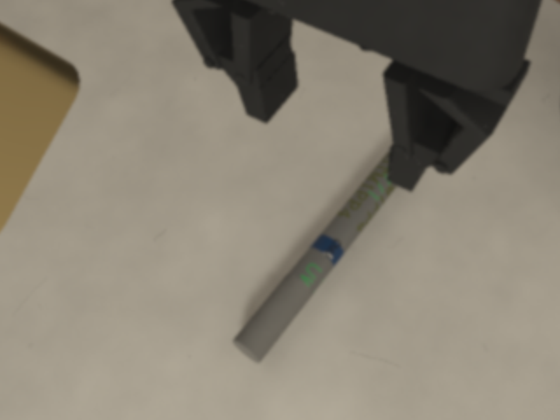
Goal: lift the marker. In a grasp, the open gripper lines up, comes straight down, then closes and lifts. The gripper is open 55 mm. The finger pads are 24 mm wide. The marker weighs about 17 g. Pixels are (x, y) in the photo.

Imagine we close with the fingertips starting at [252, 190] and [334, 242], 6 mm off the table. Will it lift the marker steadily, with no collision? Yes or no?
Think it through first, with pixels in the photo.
Way in: a finger hits the marker at [320, 250].
Answer: No
